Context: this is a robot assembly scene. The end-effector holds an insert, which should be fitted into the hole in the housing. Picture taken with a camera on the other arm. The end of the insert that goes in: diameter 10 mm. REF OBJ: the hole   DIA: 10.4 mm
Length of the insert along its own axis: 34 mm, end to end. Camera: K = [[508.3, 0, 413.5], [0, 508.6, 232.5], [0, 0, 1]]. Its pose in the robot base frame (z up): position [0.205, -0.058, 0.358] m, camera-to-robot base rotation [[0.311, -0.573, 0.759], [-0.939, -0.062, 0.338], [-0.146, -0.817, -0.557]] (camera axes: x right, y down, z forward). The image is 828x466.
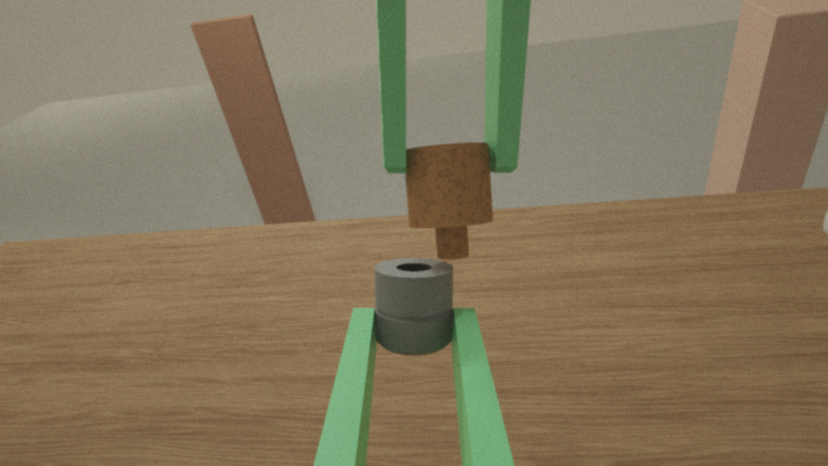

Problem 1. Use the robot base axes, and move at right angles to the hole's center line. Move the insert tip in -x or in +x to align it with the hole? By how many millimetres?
8.4 mm -x
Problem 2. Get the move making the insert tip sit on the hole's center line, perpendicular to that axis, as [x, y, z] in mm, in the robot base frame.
[-8.4, 9.7, 4.0]
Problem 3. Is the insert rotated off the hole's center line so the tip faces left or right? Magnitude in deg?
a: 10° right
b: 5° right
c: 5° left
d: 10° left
b
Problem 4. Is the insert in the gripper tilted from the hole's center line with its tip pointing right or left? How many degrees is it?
5° right
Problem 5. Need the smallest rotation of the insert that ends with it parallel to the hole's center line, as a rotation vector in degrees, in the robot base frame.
[5, -4, -3]
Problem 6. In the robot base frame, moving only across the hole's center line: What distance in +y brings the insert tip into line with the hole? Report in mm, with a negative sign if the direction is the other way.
+9.7
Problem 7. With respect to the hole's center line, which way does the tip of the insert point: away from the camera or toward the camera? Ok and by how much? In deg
5° toward
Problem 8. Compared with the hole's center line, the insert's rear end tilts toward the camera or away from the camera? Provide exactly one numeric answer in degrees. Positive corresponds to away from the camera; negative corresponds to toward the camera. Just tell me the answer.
+5
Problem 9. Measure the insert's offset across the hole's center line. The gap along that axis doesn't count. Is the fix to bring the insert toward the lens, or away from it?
Toward the lens, 5.9 mm.
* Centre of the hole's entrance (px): (413, 267)
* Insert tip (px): (453, 257)
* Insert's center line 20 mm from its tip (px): (448, 193)
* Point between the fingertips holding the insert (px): (447, 171)
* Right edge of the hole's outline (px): (431, 267)
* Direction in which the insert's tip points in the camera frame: [0.08, 0.99, 0.09]
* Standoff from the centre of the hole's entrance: 1.9 mm
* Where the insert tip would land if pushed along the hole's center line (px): (453, 262)
